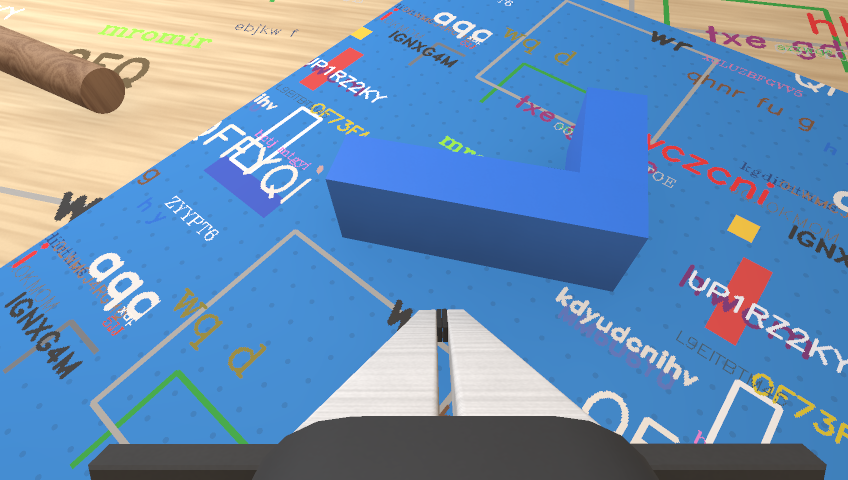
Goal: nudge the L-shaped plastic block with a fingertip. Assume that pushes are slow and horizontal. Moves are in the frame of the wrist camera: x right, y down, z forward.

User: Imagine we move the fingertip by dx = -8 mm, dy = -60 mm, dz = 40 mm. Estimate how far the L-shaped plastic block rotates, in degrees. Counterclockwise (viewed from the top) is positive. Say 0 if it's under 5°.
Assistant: -36
